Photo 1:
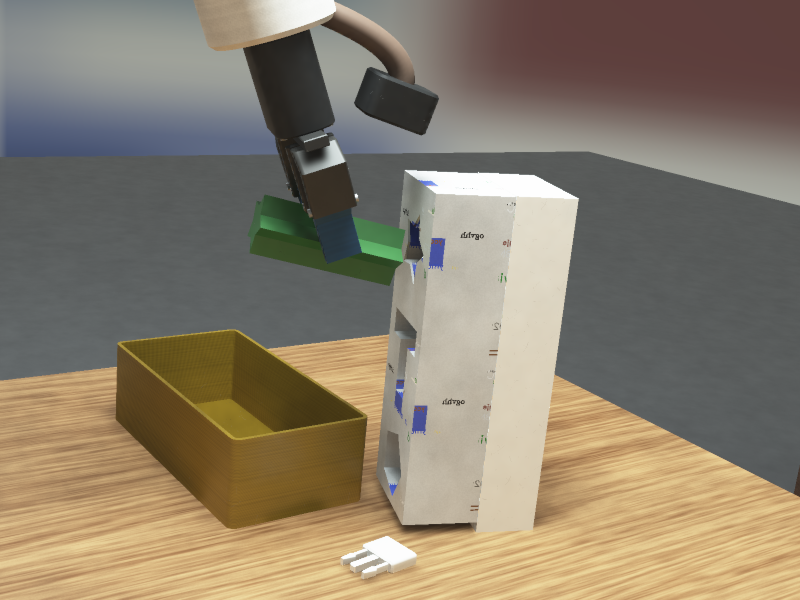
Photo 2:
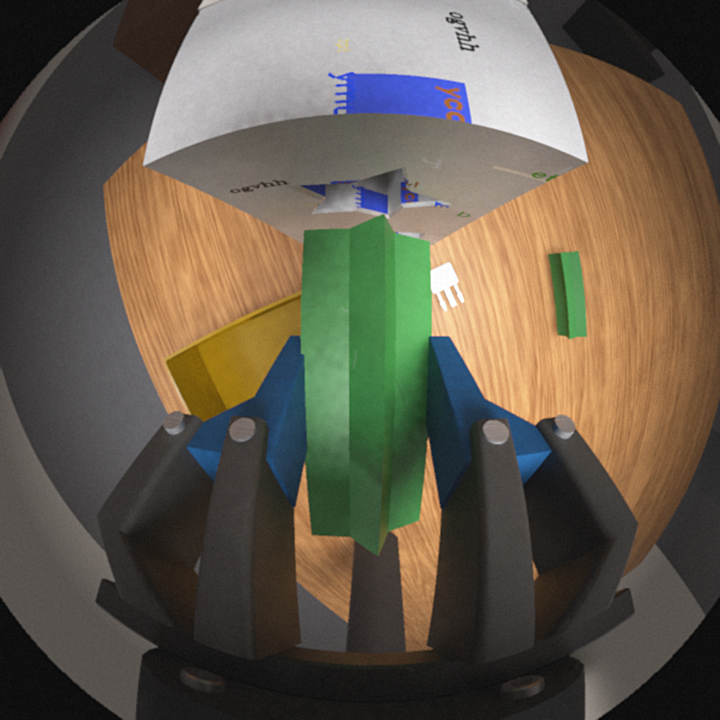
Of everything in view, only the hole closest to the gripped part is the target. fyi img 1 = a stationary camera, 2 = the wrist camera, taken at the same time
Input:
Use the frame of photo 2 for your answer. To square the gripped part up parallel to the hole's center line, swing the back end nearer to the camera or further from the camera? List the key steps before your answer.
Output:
If it were straight, the gripped part would be seen about 81° from end-on
It's seen about 69° from end-on
Its back end leans 81 - 69 = 12° nearer to the camera, so its tip points further from the camera
Answer: further
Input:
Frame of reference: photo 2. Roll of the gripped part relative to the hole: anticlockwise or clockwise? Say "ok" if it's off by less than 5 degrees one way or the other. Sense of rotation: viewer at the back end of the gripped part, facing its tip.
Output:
ok
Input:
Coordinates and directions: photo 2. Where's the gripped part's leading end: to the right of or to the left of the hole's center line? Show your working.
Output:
Tip at (365, 241), hole at (368, 199)
Gap along the axis ≈ 10.1 mm
Pushed straight in, it lands at (365, 206)
Its miss has a component of 3.1 px to the left
Scale that way ≈ 3.83 px/mm
Offset = 3.1 / 3.83 = 0.8 mm
Answer: left
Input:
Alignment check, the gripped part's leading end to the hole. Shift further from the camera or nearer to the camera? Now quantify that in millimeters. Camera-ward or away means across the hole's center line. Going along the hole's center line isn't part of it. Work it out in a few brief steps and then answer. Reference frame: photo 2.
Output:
Photo 2: tip at (365, 241), hole at (368, 199)
Photo 1: tip at (394, 256), hole at (413, 246)
Let g be the gap along the axis, d the offset away from photo 2's camera, and s the offset to the right in photo 2
s ≈ -0.8 mm
In photo 2 it looks 11.6 mm out along the axis: 0.95 g + 0.31 d = 11.6
In photo 1 it looks 5.8 mm across the axis (down is positive): 0.97 d + 0.25 s = 5.8
Solving: g = 10.2 mm, d = 6.2 mm
Answer: nearer, 6.2 mm
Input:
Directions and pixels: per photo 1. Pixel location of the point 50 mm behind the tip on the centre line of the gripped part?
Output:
(311, 236)
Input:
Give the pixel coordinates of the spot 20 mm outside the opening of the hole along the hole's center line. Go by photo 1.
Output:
(379, 245)
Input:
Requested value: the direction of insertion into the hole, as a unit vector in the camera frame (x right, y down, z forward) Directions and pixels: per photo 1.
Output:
[0.96, 0.02, 0.27]
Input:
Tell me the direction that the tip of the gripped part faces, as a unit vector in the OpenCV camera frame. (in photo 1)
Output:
[0.92, 0.21, 0.32]
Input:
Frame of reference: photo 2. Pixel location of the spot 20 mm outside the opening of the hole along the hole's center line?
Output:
(368, 275)
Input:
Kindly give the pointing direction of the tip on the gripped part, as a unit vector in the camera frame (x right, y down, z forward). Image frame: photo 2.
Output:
[0.00, -1.00, -0.07]
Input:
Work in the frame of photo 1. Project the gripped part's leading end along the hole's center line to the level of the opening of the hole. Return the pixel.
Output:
(412, 256)
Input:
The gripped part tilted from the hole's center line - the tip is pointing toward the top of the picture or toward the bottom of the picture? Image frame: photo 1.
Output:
down
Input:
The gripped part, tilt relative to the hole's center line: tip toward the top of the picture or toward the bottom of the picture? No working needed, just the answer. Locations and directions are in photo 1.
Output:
down
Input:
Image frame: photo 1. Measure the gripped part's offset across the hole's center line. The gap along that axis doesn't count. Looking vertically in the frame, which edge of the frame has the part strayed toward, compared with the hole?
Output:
The bottom edge
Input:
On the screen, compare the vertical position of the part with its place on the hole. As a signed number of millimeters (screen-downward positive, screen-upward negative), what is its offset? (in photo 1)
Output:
+5.8 mm
